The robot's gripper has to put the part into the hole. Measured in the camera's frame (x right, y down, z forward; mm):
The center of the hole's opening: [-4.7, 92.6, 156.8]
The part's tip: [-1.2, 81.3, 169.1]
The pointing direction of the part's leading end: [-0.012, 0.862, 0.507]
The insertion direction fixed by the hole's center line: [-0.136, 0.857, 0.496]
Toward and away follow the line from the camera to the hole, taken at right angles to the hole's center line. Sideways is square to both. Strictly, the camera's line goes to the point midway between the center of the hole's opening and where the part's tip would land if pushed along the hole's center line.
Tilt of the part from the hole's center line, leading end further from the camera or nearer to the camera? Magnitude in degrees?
2 degrees further

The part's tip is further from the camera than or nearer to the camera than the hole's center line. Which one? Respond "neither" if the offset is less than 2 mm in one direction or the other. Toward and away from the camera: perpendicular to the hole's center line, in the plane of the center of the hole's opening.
Further

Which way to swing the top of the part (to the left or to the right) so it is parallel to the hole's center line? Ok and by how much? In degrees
7 degrees right
